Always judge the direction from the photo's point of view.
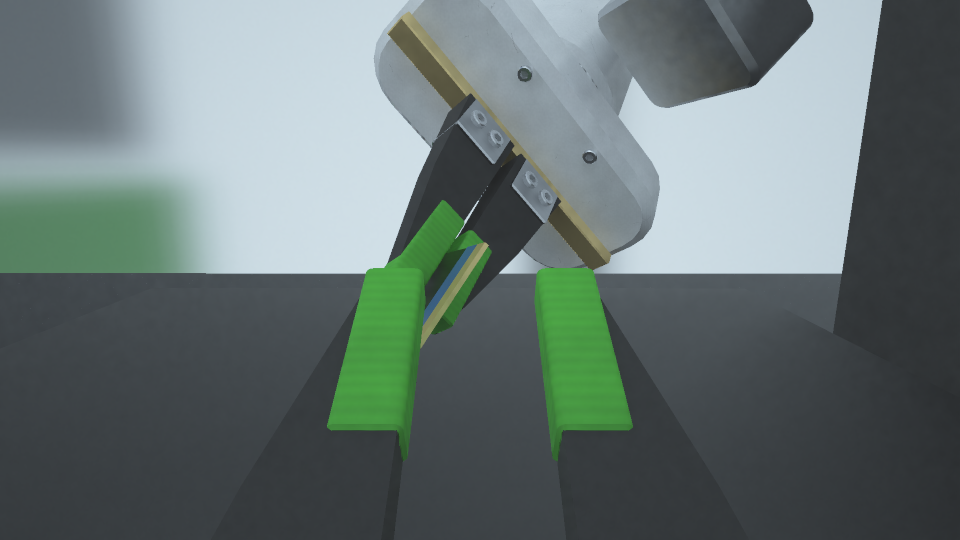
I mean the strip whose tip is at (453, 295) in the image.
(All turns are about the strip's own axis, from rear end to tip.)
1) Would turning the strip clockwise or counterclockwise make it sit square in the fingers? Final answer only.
Clockwise
